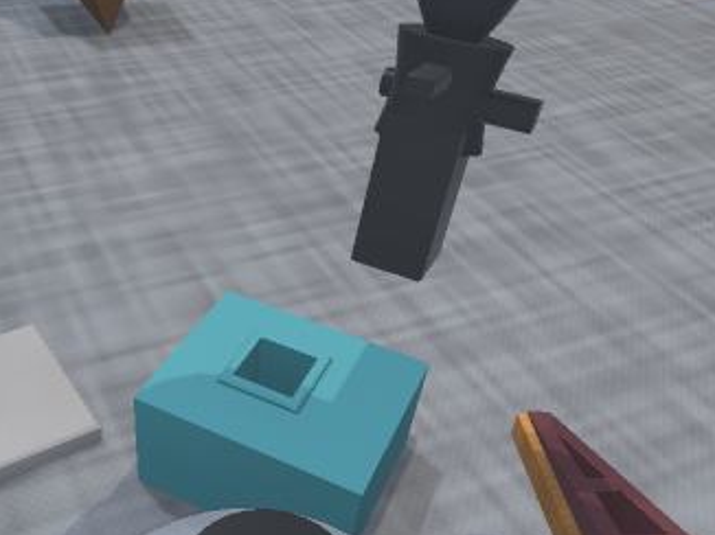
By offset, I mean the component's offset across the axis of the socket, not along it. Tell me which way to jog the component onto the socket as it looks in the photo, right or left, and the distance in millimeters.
Left, 15 millimeters

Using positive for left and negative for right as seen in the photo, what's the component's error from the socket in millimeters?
-15 mm

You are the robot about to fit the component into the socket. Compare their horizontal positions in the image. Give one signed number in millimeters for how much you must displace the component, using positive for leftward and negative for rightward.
+15 mm

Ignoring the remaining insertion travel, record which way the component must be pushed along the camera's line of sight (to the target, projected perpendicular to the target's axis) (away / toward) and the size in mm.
Away, 5 mm

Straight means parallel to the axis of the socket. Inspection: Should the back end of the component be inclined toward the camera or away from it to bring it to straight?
The back end should be inclined 11° toward the camera.

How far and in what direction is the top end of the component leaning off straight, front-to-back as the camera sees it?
11° away from the camera

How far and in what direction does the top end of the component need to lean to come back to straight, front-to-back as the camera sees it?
11° toward the camera

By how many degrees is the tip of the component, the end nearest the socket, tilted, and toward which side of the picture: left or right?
3° to the left

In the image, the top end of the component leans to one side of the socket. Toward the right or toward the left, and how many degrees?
Toward the right, 3°

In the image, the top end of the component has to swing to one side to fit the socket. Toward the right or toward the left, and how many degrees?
Toward the left, 3°
